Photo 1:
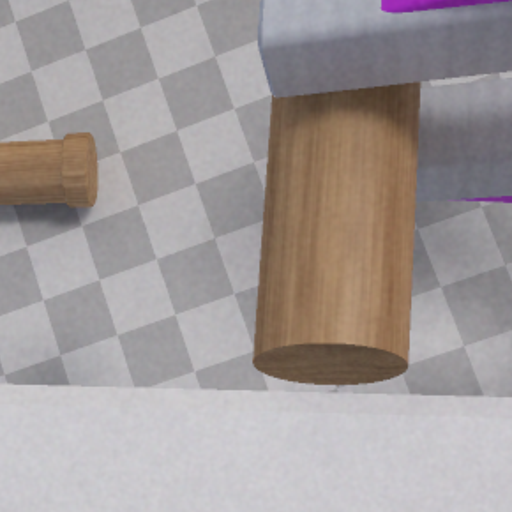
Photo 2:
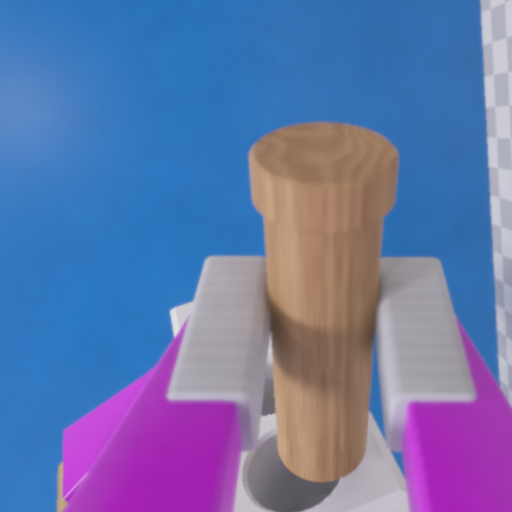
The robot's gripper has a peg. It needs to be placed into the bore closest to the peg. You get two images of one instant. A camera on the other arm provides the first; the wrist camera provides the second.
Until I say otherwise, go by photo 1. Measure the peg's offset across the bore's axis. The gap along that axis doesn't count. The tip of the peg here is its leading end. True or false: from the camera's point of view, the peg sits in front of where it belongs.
False

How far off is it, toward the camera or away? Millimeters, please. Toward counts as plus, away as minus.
-6.0 mm

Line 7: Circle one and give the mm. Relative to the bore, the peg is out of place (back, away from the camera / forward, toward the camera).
Back, away from the camera, 6.0 mm

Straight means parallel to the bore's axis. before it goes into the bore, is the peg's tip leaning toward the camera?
yes
